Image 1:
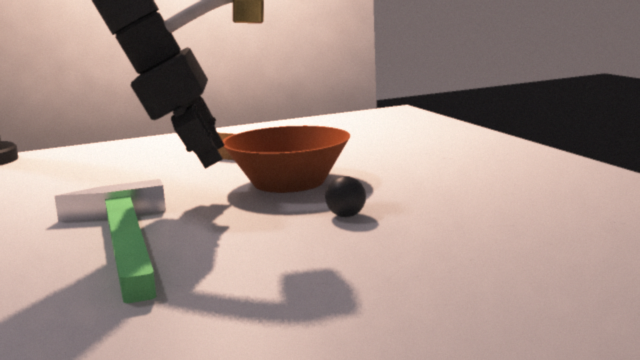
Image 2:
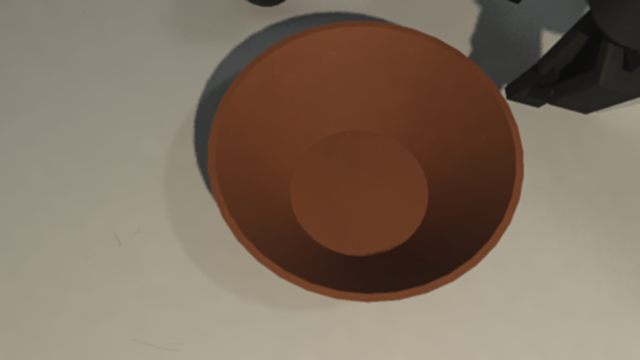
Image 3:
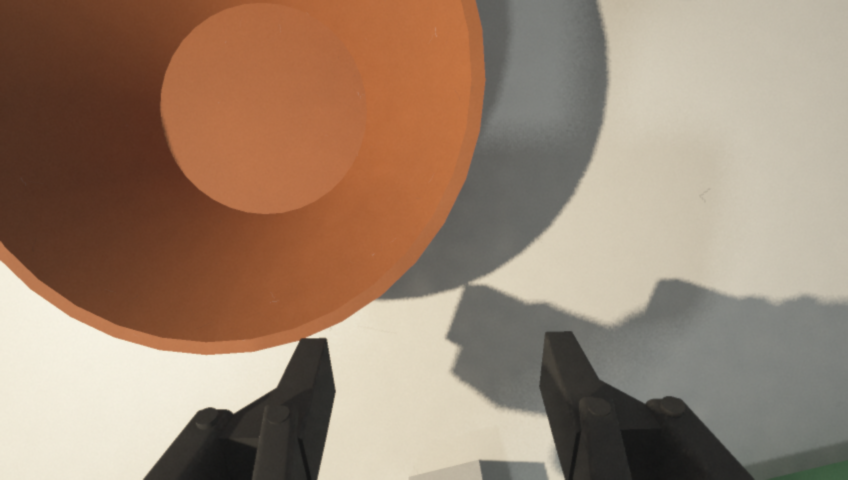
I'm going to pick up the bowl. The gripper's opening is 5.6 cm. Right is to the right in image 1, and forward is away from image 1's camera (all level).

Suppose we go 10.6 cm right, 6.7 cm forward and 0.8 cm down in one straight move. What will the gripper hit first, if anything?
The bowl
